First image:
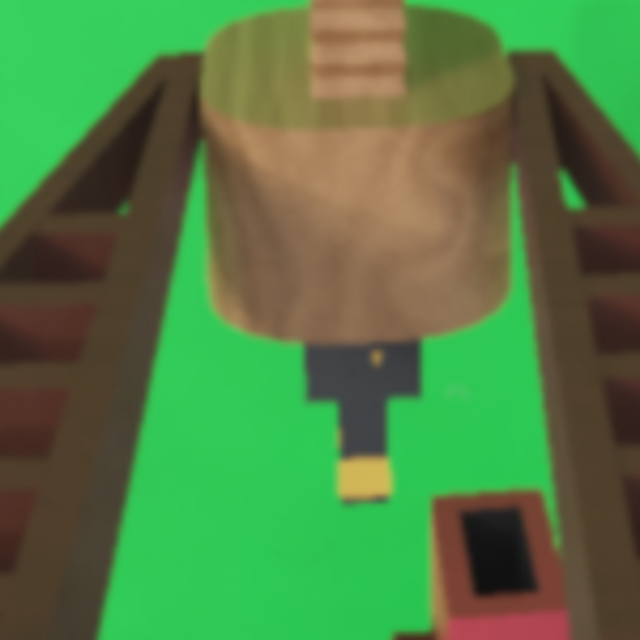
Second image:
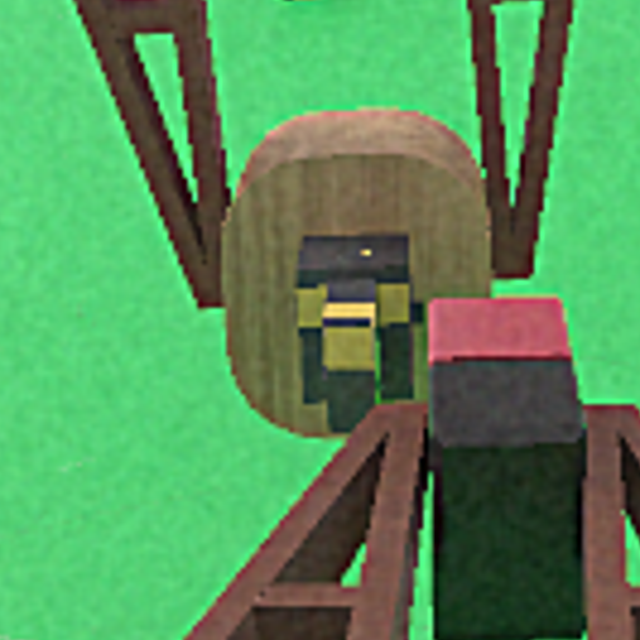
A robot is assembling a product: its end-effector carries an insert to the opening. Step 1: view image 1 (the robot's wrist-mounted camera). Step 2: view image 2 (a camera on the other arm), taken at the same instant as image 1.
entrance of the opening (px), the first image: (498, 550)
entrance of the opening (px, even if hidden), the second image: (496, 394)
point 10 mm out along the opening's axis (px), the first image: (499, 451)

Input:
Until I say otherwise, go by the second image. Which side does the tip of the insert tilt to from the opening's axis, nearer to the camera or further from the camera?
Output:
nearer

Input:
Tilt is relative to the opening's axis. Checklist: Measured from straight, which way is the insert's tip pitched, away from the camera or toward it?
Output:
The tip is pitched 3° toward the camera.
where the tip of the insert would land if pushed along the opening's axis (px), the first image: (364, 546)
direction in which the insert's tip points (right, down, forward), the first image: [0.00, 0.97, 0.26]

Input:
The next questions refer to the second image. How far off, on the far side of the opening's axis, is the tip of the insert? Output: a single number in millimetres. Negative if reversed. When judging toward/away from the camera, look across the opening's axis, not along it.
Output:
1.9

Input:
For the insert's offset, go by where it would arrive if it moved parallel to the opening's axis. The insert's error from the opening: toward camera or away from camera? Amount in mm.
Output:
Away from camera, 1.9 mm.
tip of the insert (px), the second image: (350, 378)
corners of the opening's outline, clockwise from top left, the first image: (460, 511), (519, 507), (538, 591), (475, 596)
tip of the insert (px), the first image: (362, 471)
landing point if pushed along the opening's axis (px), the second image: (347, 418)
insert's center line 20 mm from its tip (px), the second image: (358, 299)

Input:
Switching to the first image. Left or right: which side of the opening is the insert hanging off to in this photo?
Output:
left

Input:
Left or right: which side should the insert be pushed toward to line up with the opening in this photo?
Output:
right
